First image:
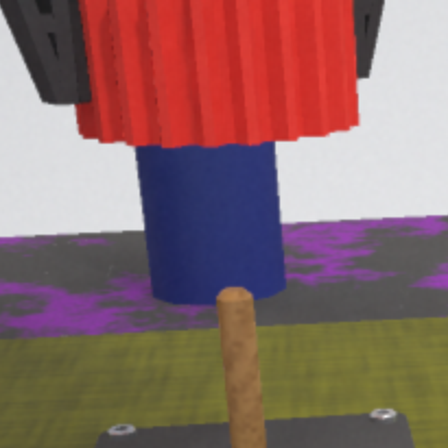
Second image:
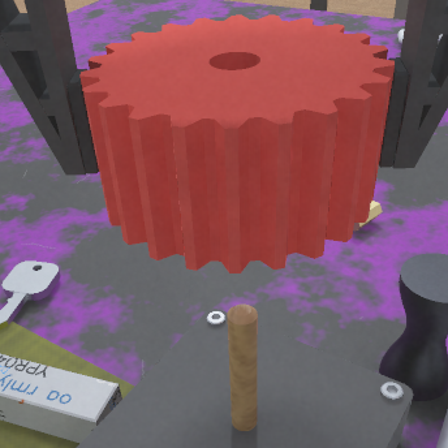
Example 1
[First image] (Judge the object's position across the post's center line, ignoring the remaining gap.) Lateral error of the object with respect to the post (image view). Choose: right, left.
Right
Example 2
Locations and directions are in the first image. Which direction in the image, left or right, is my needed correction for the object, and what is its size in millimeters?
Left, 0.7 mm
